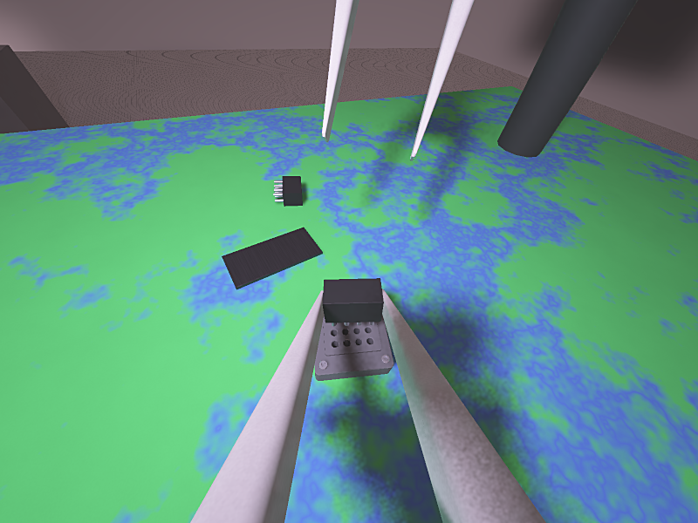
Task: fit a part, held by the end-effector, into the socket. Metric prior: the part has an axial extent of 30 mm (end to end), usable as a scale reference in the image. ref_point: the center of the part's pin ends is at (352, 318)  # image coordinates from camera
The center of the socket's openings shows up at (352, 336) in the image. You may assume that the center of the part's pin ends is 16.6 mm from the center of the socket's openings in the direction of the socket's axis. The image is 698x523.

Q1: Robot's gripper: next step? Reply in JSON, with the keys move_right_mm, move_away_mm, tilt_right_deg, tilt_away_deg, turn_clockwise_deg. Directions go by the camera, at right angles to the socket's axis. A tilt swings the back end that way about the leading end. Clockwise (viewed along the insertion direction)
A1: {"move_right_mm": 2.1, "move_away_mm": -5.2, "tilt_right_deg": 6, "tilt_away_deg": -2, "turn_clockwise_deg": -6}
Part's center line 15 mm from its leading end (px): (352, 305)
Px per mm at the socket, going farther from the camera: 1.4
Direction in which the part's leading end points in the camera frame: [0.02, 0.68, 0.73]
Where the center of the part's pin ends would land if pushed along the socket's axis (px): (350, 329)
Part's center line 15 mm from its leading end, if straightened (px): (355, 306)
